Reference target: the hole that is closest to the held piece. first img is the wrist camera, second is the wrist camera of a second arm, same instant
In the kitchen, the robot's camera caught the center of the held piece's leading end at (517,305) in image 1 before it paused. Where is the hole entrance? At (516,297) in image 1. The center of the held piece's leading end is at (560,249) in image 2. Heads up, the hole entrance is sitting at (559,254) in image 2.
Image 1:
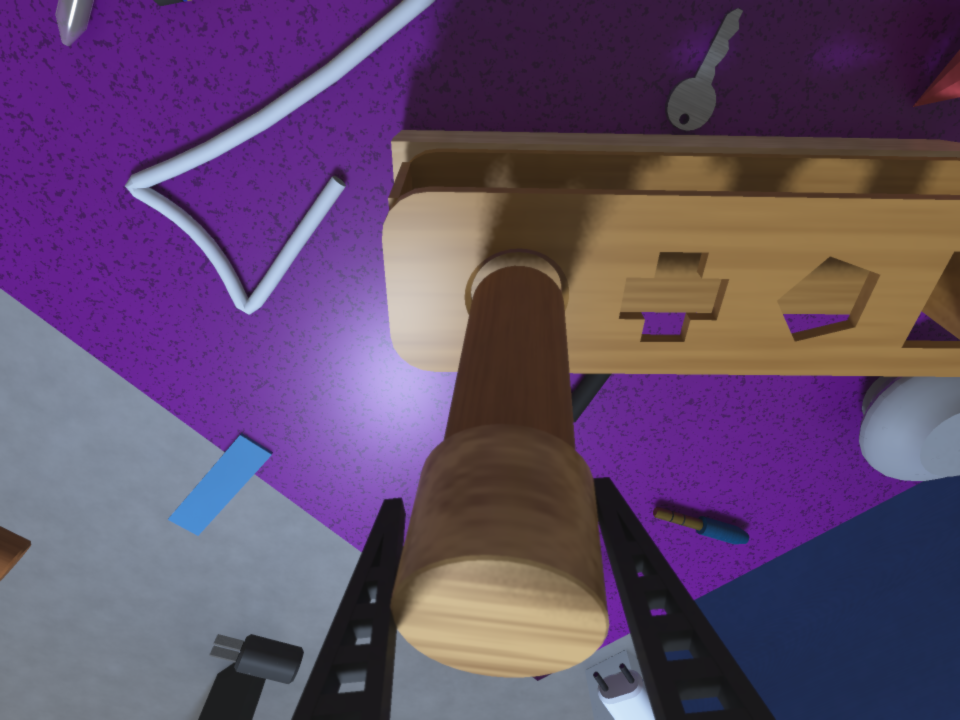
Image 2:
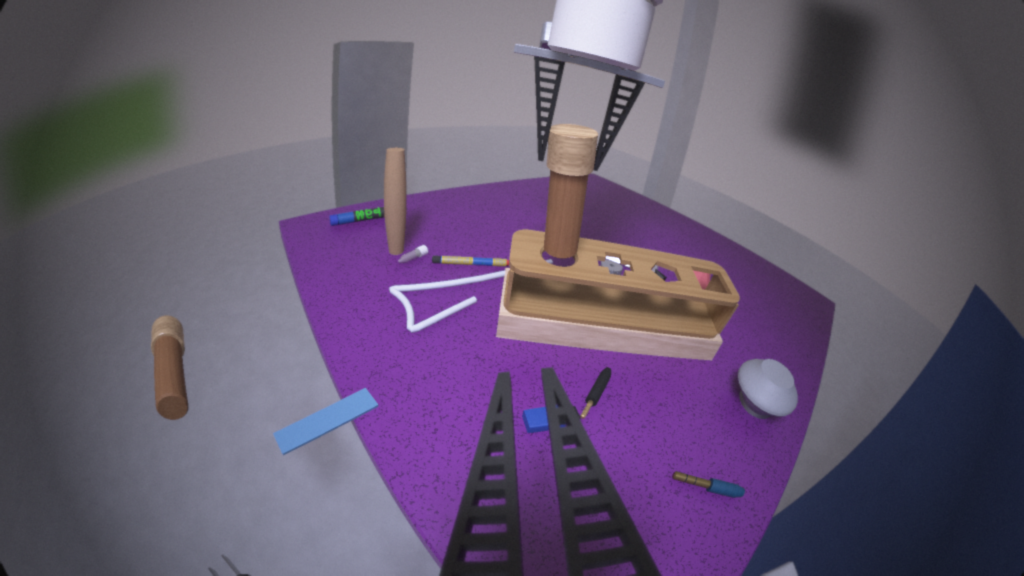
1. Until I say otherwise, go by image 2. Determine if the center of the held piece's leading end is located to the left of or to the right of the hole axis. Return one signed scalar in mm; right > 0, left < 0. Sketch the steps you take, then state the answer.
Leading end at (560,249), hole at (559,254)
Gap along the axis ≈ 5.3 mm
Pushed straight in, it lands at (559,254)
Its miss has a component of 0.1 px left
Scale that way ≈ 1.2 px/mm
Offset = 0.1 / 1.2 = 0.1 mm
Final answer: -0.1
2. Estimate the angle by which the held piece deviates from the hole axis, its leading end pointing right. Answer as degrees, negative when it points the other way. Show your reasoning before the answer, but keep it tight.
Leading end at (560,249)
50 mm back along its center line: (566,195)
If it were straight, that would be at (573,195)
The difference has a component of 6.2 px left
At about 1.33 px/mm, that's 6.2 / 1.33 = 4.7 mm
Its back end leans asin(4.7 / 50) = 5° that way, so its leading end points right
Final answer: 5
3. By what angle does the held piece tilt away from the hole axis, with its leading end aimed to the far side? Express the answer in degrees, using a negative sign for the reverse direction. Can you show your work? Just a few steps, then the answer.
Leading end at (560,249)
50 mm back along its center line: (566,195)
If it were straight, that would be at (573,195)
The difference has a component of 0.6 px to the near side
At about 0.54 px/mm, that's 0.6 / 0.54 = 1.1 mm
Its back end leans asin(1.1 / 50) = 1° that way, so its leading end points to the far side
Final answer: 1
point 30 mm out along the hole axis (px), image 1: (524,350)
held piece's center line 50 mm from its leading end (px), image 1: (511,411)
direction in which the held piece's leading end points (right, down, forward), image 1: [0.09, -0.57, 0.81]
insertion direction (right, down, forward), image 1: [-0.01, -0.57, 0.82]
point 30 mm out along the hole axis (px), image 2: (566,224)
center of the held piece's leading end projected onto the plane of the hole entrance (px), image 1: (516,297)
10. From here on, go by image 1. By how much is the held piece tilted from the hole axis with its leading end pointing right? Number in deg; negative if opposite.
6
